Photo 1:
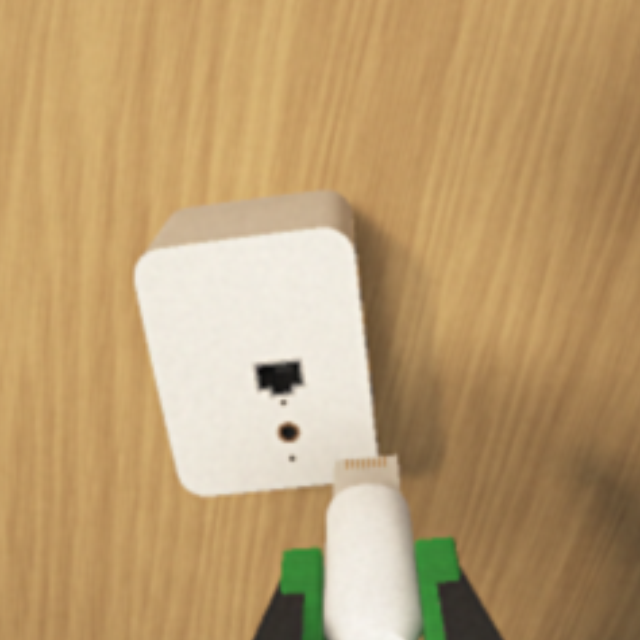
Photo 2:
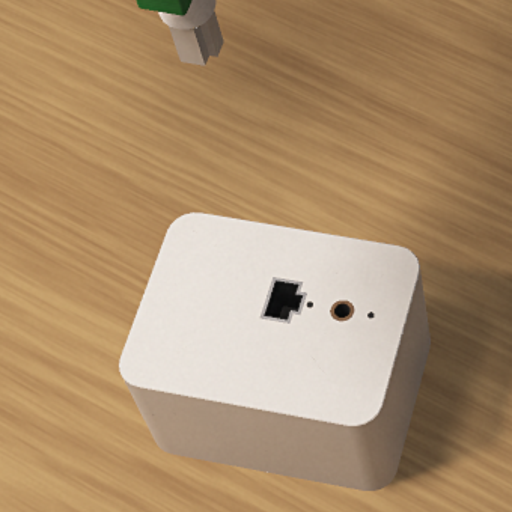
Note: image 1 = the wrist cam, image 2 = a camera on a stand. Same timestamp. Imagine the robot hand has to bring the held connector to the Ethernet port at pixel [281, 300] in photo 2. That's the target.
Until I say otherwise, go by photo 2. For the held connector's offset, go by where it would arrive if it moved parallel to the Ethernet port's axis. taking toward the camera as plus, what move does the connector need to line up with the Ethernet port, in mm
+28.4 mm

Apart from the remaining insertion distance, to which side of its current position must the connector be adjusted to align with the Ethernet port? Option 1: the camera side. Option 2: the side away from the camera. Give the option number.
1

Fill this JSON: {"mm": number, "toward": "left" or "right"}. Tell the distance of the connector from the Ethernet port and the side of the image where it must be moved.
{"mm": 1.3, "toward": "right"}

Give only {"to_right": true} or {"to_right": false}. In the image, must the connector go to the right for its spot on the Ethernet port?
{"to_right": true}
